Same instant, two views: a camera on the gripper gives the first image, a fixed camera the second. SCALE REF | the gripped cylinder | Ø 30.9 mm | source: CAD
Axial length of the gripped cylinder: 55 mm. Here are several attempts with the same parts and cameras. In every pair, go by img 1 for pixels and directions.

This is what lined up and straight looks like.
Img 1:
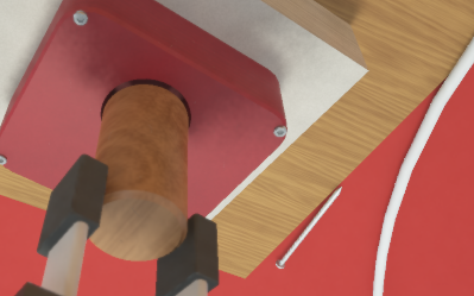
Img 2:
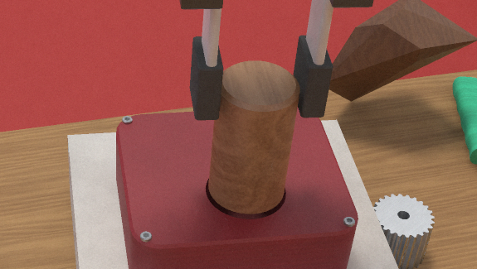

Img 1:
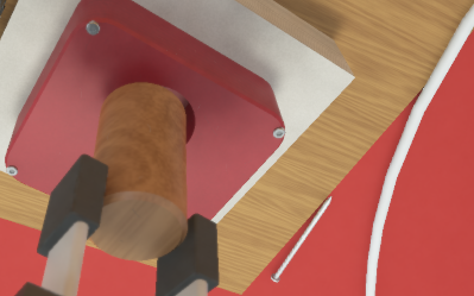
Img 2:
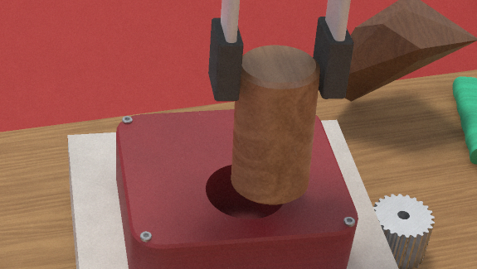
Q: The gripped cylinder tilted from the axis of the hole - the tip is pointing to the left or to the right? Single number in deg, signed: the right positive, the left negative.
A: 2
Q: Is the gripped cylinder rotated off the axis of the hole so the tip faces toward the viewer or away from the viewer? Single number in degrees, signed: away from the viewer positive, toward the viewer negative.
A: -6
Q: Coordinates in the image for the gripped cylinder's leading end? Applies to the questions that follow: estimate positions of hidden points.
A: (142, 115)
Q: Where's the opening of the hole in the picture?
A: (152, 123)
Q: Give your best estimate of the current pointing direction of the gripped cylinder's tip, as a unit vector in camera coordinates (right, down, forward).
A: [0.05, -0.73, 0.68]
